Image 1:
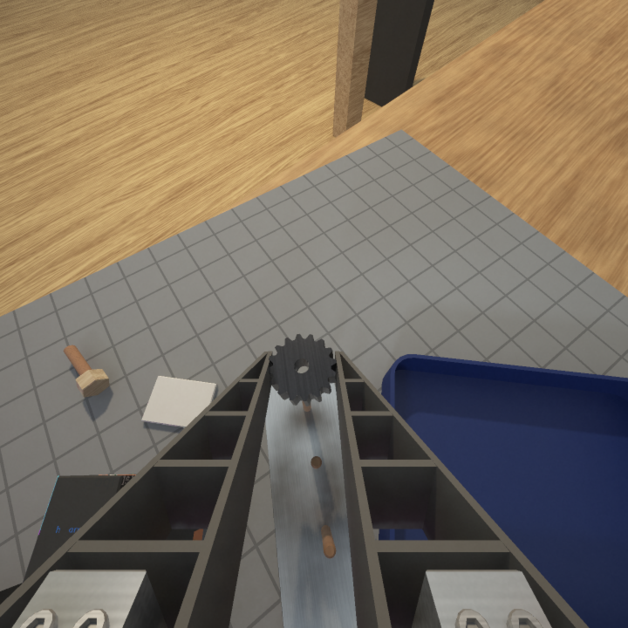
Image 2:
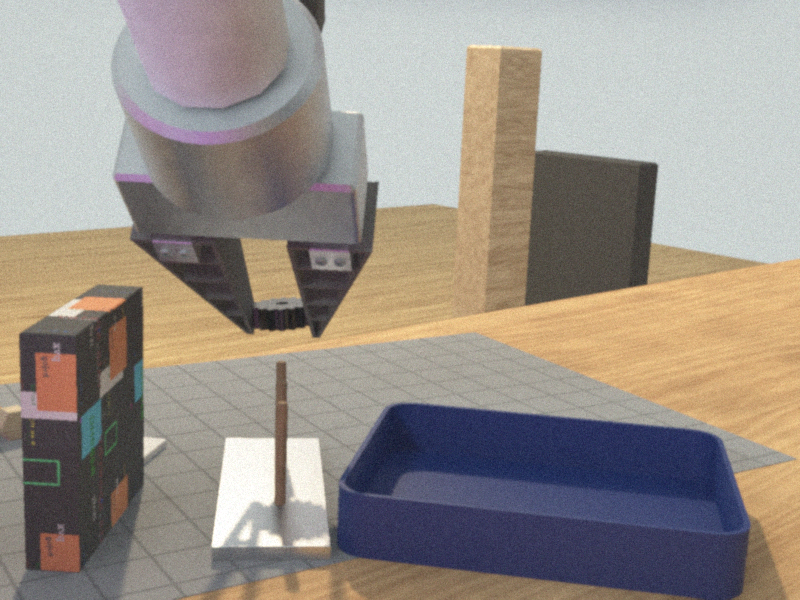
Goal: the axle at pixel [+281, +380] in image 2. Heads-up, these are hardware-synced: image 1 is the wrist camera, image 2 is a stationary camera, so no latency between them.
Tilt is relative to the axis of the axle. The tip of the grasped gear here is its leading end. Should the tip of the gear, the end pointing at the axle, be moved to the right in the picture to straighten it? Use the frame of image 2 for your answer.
No
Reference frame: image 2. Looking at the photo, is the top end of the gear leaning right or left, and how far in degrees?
Left, 4.9°
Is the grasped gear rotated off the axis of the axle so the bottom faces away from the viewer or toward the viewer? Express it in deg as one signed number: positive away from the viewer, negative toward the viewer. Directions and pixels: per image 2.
-1.0
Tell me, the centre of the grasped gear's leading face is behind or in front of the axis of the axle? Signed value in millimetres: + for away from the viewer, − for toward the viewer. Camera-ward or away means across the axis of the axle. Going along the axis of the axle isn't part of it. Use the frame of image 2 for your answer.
38.1
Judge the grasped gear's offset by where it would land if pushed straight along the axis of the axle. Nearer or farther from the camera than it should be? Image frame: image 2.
farther
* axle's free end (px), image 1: (316, 462)
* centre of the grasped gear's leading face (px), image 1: (304, 372)
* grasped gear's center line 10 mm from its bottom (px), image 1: (301, 366)
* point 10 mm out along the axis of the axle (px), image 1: (316, 461)
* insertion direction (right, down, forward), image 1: [0.00, 0.46, 0.89]
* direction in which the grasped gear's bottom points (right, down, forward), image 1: [0.09, 0.46, 0.88]
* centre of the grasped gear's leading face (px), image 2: (283, 324)
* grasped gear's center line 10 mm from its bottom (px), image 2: (282, 305)
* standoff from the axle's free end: 18.5 mm
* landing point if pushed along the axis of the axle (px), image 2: (282, 359)
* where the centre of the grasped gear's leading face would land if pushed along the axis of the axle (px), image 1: (305, 382)
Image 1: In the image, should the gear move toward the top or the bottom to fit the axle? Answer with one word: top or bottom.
bottom
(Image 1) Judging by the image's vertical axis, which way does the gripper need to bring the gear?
Down
